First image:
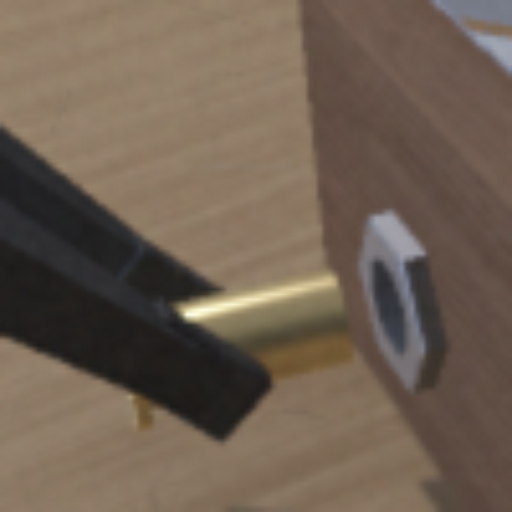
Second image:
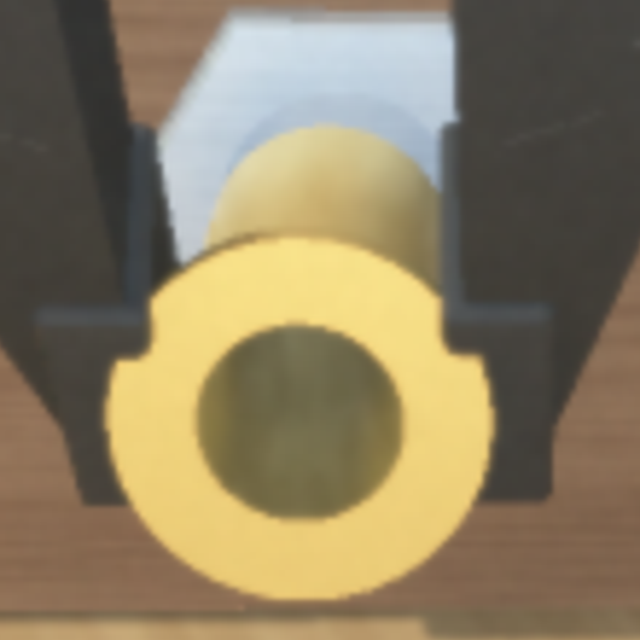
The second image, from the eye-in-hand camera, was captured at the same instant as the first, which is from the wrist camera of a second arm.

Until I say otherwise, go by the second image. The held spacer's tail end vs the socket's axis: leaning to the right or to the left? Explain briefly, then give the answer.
Tip at (330, 242)
20 mm back along its center line: (310, 360)
If it were straight, that would be at (348, 350)
The difference has a component of 38.5 px to the left
At about 20.86 px/mm, that's 38.5 / 20.86 = 1.8 mm
Its tail end leans asin(1.8 / 20) = 5° that way, so its tip points to the right
So: Left
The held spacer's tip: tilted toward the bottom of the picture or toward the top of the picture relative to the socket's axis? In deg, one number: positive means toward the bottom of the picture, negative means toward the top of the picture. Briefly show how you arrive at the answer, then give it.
Tip at (330, 242)
20 mm back along its center line: (310, 360)
If it were straight, that would be at (348, 350)
The difference has a component of 9.2 px toward the bottom of the picture
At about 19.99 px/mm, that's 9.2 / 19.99 = 0.5 mm
Its tail end leans asin(0.5 / 20) = 1° that way, so its tip points toward the top of the picture
So: -1
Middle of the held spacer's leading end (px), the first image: (339, 316)
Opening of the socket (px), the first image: (388, 306)
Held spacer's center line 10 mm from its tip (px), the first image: (266, 333)
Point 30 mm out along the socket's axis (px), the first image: (171, 365)
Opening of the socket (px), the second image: (341, 211)
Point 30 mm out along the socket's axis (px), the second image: (371, 371)
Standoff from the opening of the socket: 6.6 mm
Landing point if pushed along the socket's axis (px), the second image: (324, 212)
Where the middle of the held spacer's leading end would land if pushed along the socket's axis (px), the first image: (386, 303)
